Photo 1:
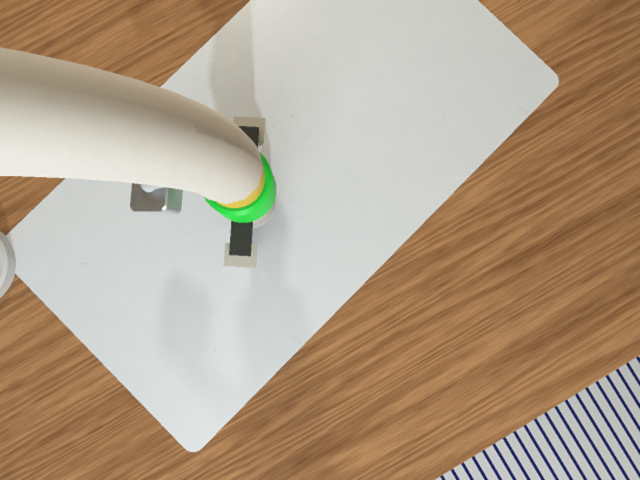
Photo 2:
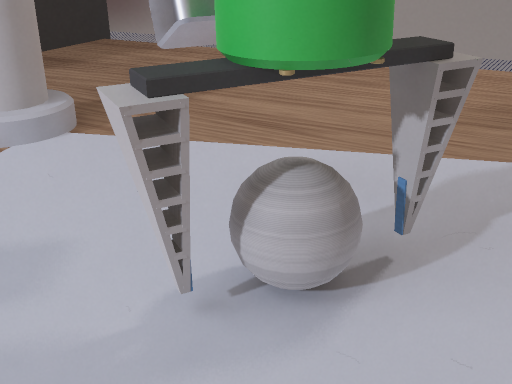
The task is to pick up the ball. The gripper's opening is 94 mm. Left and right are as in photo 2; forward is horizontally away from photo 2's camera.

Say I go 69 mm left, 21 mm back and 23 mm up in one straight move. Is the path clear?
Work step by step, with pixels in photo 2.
Path of the gripper's tip: [301, 258] to [112, 233]
Height above the table: 10 mm to 33 mm
After 25 mm, a finger hits the ball at [351, 206].
Answer: No.
